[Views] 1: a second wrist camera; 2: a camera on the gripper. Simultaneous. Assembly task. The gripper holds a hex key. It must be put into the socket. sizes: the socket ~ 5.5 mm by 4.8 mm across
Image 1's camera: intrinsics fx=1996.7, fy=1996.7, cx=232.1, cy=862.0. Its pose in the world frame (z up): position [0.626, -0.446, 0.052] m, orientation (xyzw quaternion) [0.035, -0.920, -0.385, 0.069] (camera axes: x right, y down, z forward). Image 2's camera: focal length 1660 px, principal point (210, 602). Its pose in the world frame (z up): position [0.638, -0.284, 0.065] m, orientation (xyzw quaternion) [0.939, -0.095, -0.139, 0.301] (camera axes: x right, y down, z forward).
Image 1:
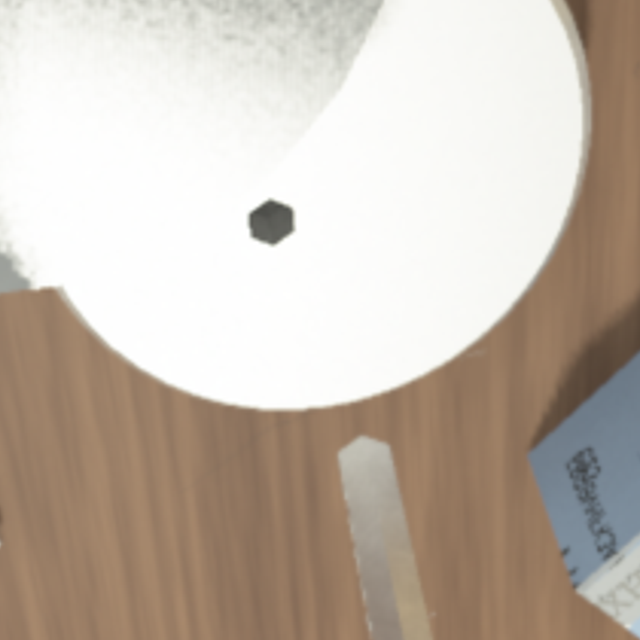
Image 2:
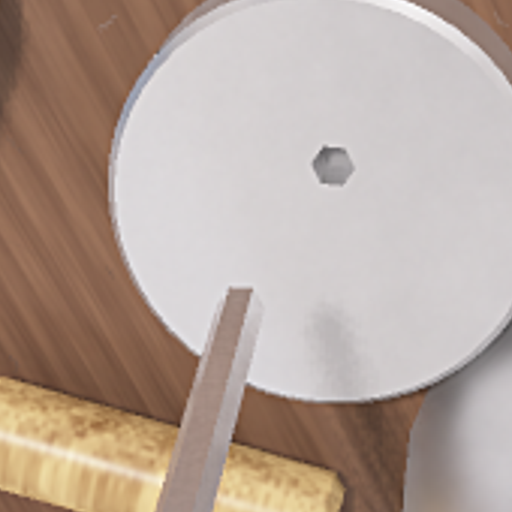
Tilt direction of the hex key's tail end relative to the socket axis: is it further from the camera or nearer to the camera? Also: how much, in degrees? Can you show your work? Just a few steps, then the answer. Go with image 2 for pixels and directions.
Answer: Tip at (241, 304)
30 mm back along its center line: (196, 466)
If it were straight, that would be at (177, 455)
The difference has a component of 3.5 px further from the camera
At about 9.21 px/mm, that's 3.5 / 9.21 = 0.4 mm
Its tail end leans asin(0.4 / 30) = 1° that way, so its tip points nearer to the camera
=> further, 1°
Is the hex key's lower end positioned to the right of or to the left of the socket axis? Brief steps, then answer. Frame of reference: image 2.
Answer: Tip at (241, 304), socket at (333, 166)
Gap along the axis ≈ 38.3 mm
Pushed straight in, it lands at (301, 163)
Its miss has a component of 30.8 px to the left
Scale that way ≈ 8.23 px/mm
Offset = 30.8 / 8.23 = 3.7 mm
=> left
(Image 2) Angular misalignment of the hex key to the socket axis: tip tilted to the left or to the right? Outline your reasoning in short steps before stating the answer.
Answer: Tip at (241, 304)
30 mm back along its center line: (196, 466)
If it were straight, that would be at (177, 455)
The difference has a component of 21.0 px to the right
At about 11.15 px/mm, that's 21.0 / 11.15 = 1.9 mm
Its tail end leans asin(1.9 / 30) = 4° that way, so its tip points to the left
=> left
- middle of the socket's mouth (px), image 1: (271, 222)
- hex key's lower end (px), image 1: (364, 459)
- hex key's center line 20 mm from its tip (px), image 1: (392, 596)
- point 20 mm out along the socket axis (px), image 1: (296, 331)
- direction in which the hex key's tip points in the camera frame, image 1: [-0.06, -0.68, 0.73]
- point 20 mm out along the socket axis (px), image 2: (306, 235)
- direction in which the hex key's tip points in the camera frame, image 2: [0.15, -0.62, 0.77]
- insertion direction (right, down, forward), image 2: [0.20, -0.59, 0.78]
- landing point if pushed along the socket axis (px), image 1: (307, 235)
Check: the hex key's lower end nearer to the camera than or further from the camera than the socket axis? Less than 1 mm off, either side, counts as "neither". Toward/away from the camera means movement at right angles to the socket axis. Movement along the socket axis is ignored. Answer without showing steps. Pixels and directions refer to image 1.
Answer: further
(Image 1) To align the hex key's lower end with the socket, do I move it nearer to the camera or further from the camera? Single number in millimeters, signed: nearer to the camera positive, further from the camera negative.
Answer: 2.4
